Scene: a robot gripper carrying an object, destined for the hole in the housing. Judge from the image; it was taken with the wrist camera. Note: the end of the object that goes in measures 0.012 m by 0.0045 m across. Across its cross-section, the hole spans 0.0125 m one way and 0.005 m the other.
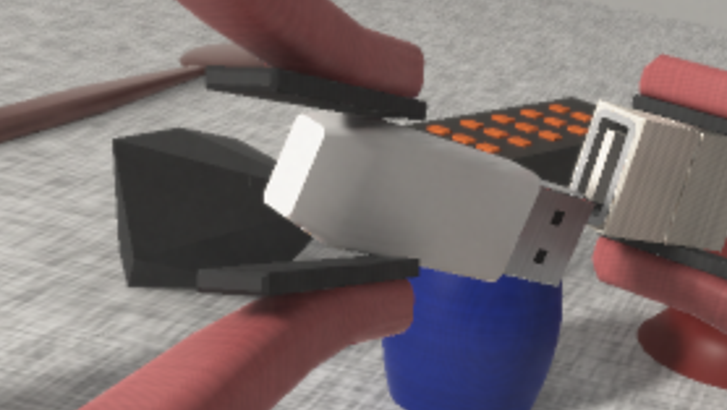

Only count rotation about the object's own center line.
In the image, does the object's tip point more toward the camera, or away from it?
away
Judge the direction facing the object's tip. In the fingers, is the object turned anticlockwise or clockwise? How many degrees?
anticlockwise, 20°
